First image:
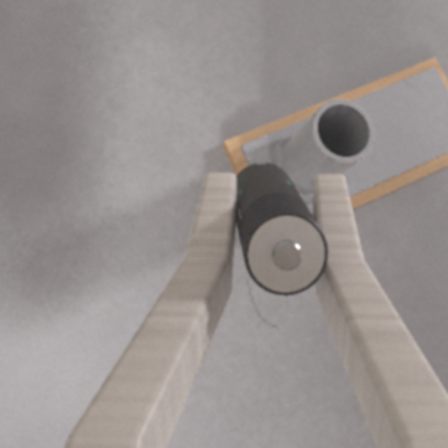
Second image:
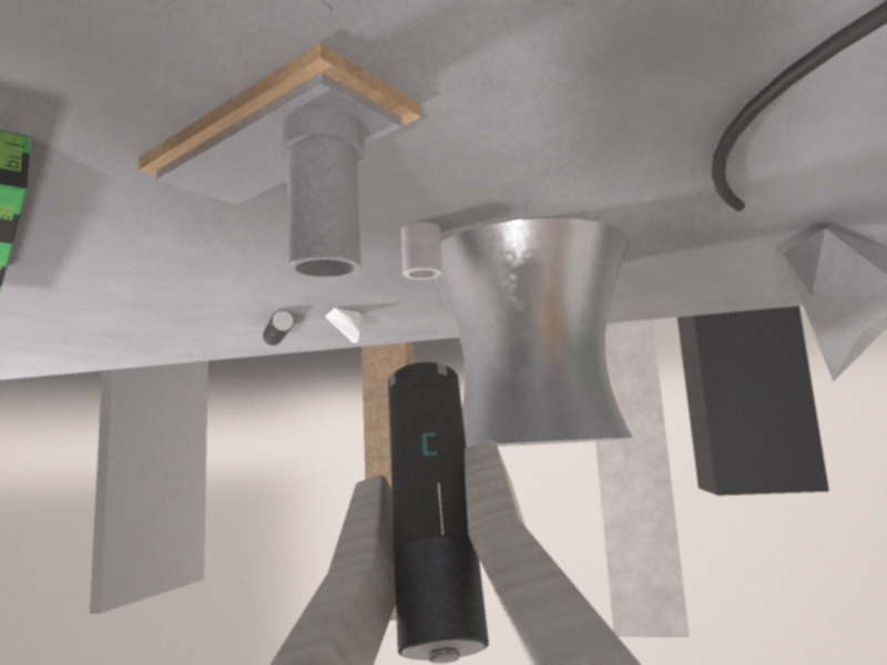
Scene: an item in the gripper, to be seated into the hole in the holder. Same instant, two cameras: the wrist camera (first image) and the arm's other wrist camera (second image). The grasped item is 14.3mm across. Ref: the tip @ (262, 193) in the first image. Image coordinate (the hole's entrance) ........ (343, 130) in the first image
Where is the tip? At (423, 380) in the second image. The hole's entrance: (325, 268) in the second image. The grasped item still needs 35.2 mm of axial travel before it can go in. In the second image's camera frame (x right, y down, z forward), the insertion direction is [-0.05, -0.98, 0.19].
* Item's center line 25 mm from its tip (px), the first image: (272, 219)
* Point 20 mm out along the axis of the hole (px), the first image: (368, 107)
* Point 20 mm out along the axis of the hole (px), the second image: (326, 343)
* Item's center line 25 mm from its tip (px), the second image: (432, 498)
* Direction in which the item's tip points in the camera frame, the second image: [-0.08, -0.79, 0.61]
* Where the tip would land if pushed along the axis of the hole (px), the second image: (415, 215)
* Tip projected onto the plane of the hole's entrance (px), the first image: (230, 224)
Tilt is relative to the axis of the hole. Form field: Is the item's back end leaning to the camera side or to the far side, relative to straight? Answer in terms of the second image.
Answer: The back end leans 26.3° to the camera side.
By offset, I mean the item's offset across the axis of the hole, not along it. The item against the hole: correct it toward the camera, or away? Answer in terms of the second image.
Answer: away
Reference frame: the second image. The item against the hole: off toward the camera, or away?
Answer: toward the camera
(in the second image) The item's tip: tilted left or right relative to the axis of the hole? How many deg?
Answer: 0.7 degrees right
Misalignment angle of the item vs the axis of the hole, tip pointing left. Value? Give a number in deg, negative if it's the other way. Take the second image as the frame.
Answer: -0.7
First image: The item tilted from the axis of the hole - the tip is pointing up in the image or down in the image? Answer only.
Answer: Up
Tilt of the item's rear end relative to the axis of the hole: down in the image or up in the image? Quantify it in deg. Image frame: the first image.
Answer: 25.1 degrees down
